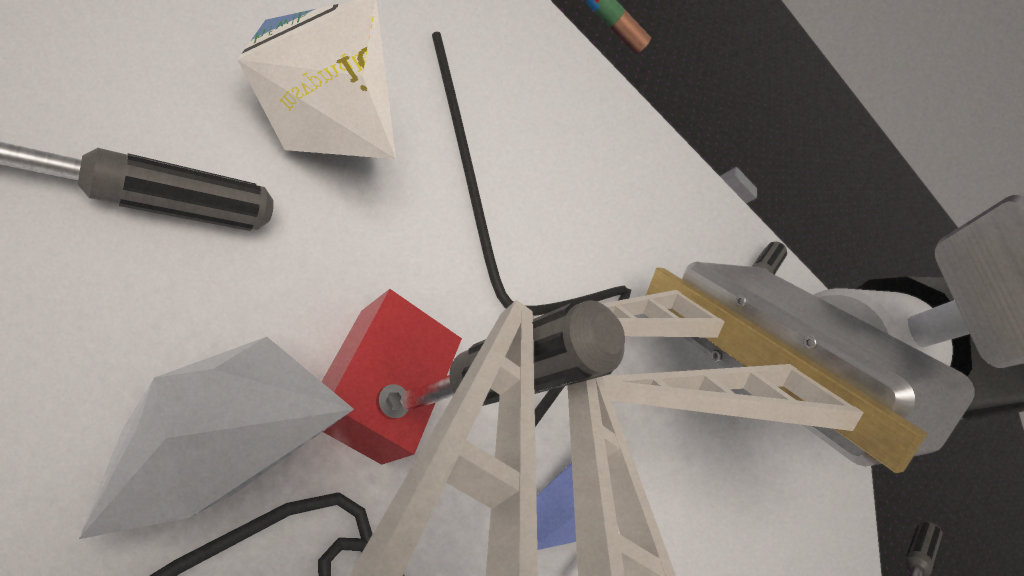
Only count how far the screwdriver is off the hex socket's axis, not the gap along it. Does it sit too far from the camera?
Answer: Yes.
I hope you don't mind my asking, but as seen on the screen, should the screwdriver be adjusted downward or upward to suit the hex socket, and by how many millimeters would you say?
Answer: Upward, 1.6 mm
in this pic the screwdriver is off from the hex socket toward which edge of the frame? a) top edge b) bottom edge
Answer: b
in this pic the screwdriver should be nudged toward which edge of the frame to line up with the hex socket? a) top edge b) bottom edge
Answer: a
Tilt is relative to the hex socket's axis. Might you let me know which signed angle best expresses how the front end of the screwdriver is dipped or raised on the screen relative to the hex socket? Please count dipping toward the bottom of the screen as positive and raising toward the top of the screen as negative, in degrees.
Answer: -3°
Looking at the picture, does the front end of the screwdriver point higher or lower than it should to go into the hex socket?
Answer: higher
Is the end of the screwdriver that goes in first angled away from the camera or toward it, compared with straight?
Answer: away
